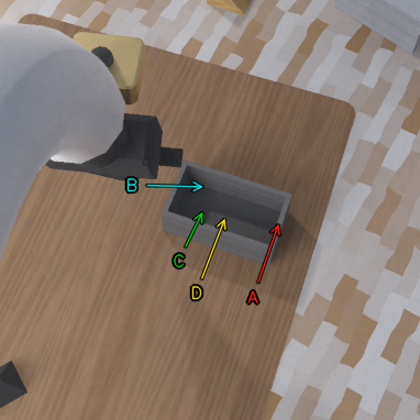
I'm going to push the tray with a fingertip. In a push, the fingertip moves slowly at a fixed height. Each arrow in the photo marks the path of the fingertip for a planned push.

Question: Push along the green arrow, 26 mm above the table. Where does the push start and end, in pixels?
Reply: From (185, 246) to (201, 213)

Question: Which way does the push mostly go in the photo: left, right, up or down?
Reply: up

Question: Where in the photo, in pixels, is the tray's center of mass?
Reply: (226, 214)

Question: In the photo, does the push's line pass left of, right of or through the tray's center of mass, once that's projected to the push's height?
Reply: Left of it

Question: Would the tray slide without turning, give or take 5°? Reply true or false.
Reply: false
